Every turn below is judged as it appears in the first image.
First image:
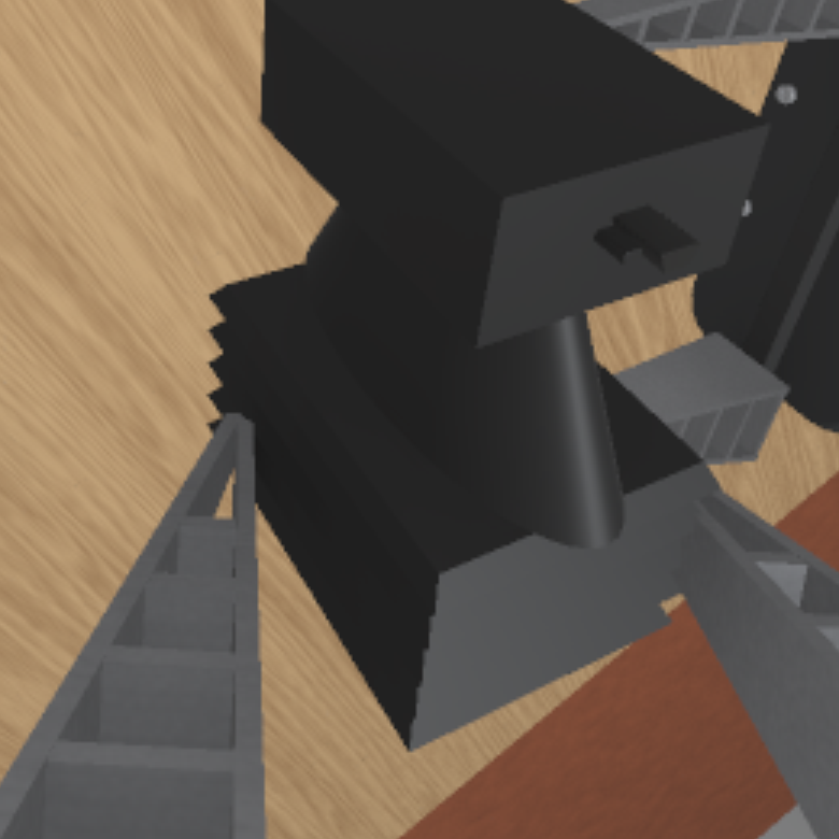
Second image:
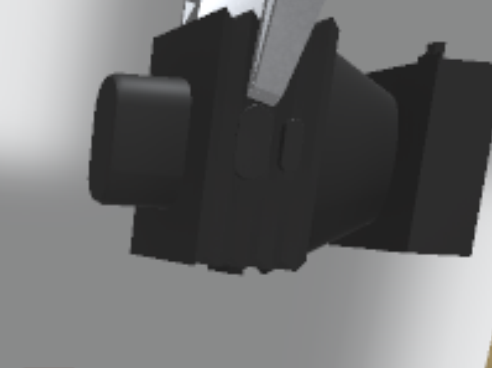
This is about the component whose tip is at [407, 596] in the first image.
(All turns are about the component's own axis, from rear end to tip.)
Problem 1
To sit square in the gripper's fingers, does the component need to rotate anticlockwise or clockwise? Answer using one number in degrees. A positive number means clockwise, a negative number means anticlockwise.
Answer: 27
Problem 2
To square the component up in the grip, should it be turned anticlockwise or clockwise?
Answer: clockwise
